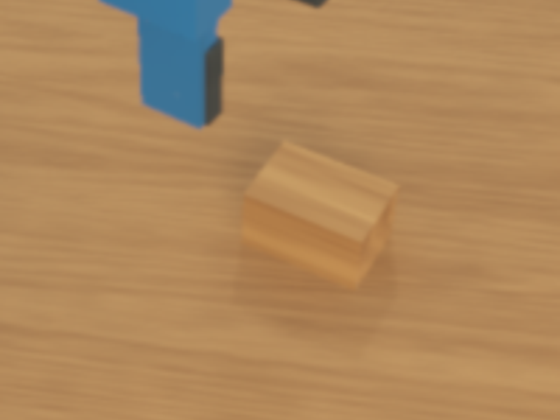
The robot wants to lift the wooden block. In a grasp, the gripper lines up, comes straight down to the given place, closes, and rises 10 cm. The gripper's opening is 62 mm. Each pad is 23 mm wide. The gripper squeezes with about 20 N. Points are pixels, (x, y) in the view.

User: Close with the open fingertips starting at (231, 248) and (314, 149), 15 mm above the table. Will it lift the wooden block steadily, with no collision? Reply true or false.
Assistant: true
